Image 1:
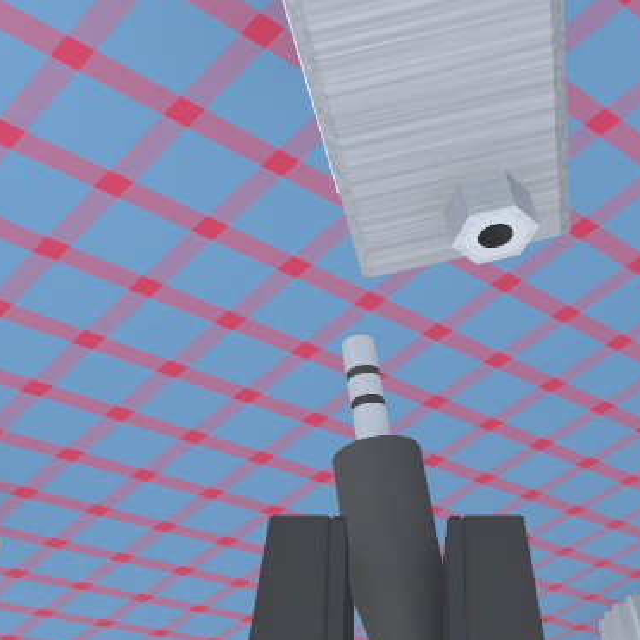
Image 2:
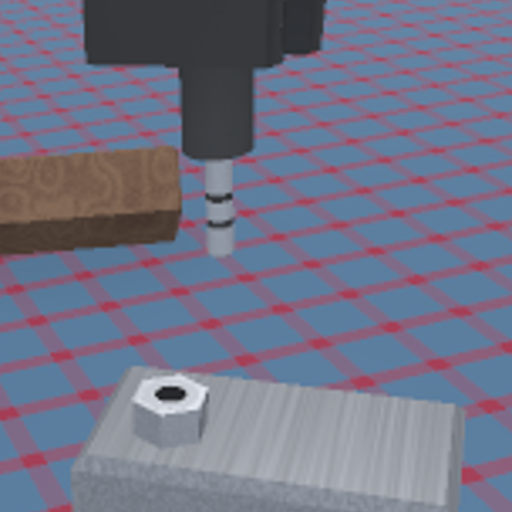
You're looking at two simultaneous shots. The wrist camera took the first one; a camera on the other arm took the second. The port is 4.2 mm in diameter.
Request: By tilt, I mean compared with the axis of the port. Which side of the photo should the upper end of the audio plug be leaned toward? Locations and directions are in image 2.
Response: The right.
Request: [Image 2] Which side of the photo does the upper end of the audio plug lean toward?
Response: The left.
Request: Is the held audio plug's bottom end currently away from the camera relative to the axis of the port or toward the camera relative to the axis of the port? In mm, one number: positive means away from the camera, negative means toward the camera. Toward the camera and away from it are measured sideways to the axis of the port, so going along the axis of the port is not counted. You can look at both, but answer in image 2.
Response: 16.6
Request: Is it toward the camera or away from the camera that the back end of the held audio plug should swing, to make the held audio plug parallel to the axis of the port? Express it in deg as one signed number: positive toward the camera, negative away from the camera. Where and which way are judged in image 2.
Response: 2
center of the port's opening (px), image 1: (495, 235)
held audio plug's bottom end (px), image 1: (357, 339)
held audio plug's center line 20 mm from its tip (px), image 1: (385, 509)
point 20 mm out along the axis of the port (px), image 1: (535, 380)
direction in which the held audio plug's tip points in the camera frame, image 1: [-0.16, -0.86, 0.48]
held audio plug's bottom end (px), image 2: (220, 254)
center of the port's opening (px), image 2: (170, 394)
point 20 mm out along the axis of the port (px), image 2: (172, 248)
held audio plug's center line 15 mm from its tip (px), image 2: (218, 140)
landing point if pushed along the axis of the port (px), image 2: (217, 333)
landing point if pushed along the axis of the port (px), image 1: (342, 255)
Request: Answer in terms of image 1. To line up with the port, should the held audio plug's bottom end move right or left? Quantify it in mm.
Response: right, 17.5 mm
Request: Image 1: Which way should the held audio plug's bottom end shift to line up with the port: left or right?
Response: right
